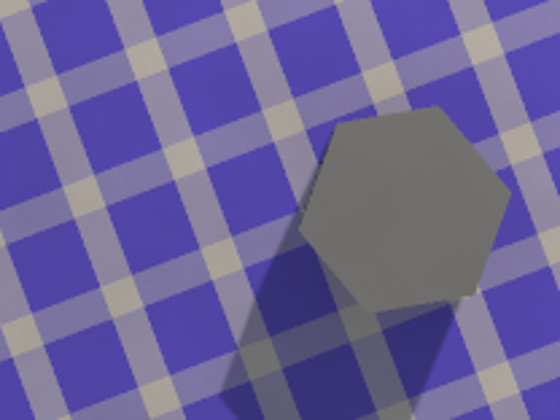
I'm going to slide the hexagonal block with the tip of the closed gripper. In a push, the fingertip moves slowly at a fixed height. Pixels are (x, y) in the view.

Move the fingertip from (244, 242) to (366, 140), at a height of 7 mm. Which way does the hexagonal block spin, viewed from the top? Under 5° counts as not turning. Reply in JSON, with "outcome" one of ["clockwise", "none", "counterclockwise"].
{"outcome": "clockwise"}
